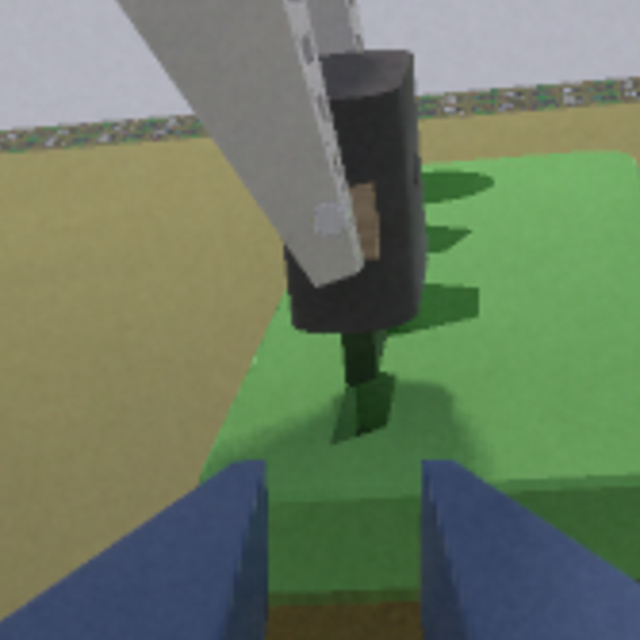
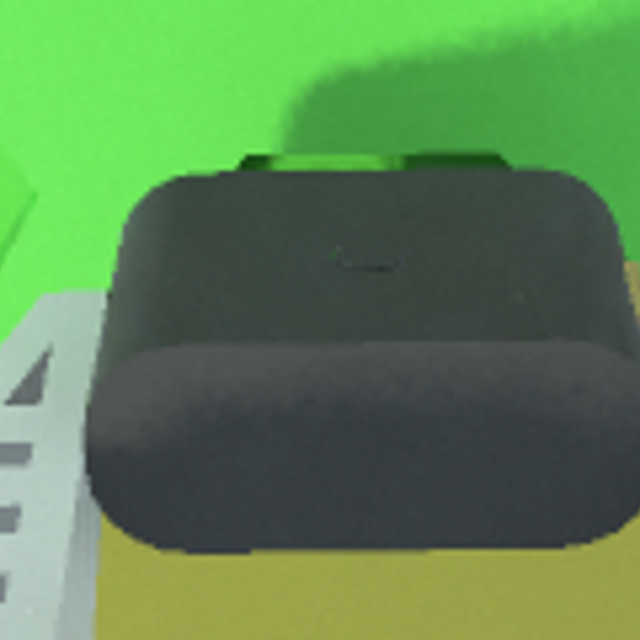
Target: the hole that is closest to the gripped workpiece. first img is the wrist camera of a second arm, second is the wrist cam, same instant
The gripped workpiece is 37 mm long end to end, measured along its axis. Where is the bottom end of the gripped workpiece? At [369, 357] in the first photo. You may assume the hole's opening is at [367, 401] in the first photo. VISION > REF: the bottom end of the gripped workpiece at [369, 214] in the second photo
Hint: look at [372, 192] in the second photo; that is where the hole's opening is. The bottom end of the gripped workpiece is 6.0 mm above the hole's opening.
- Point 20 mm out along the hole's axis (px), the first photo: [353, 255]
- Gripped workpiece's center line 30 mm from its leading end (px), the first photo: [348, 129]
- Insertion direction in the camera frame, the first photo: [0.10, 0.92, 0.37]
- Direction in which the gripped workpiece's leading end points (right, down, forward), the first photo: [0.11, 0.92, 0.38]
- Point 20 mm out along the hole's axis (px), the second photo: [373, 302]
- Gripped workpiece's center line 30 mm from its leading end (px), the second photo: [372, 398]
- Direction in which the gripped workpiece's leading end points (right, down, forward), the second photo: [-0.01, -0.46, 0.89]
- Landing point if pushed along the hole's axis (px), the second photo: [368, 183]
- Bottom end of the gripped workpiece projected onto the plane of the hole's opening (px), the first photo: [373, 400]
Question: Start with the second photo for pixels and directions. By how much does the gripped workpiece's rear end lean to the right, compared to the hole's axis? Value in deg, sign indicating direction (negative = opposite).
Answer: 0
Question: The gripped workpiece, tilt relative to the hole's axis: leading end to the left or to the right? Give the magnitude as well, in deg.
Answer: 0 deg
